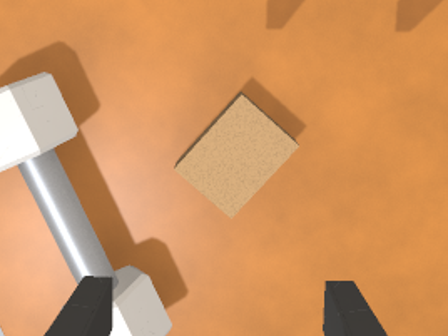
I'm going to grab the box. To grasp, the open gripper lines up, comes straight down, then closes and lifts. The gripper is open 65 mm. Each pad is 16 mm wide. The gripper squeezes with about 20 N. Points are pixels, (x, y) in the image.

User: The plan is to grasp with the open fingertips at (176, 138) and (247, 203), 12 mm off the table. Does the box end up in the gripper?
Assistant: Yes.
